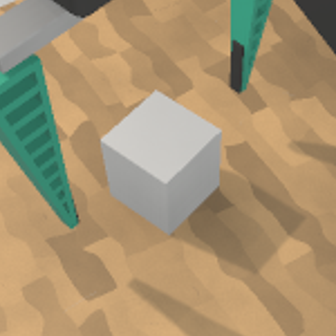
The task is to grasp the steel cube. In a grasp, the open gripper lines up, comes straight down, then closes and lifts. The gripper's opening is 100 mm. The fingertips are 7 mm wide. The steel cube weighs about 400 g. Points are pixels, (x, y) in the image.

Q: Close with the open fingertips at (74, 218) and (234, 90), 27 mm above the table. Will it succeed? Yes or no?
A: Yes
